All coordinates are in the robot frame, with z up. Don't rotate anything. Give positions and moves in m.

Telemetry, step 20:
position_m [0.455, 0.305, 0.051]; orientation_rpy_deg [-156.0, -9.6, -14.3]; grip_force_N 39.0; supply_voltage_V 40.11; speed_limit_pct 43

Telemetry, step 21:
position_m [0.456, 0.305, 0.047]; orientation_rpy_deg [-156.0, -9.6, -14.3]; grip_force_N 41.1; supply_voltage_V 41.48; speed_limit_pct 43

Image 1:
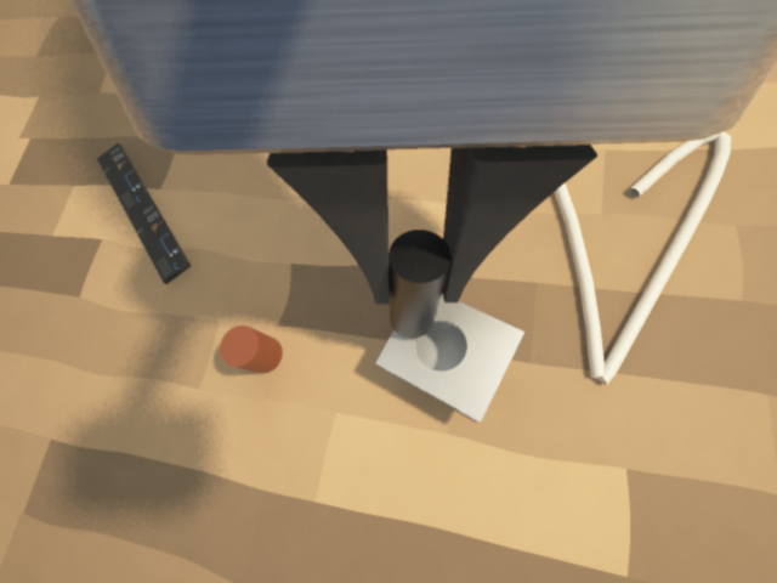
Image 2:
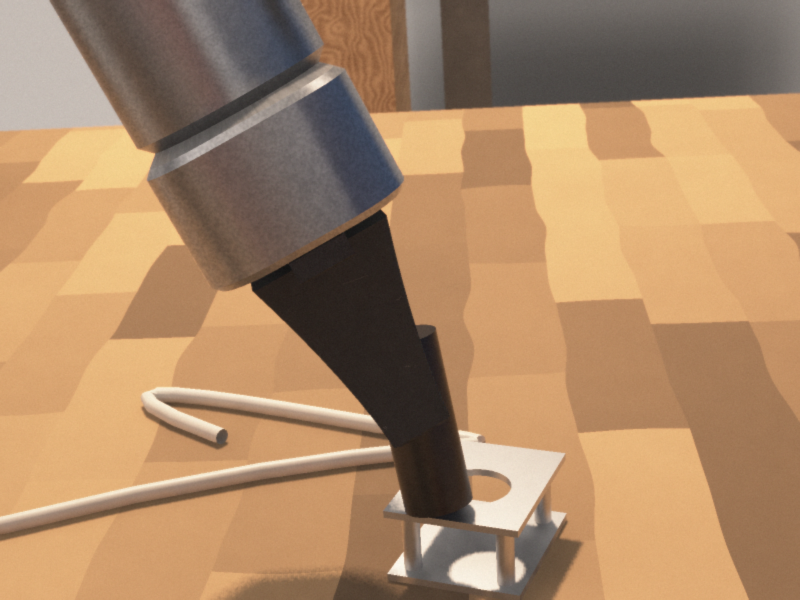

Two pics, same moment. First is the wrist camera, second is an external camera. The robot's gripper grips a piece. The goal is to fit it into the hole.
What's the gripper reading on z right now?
0.047 m
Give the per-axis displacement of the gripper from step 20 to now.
[0.001, 0.000, -0.004]
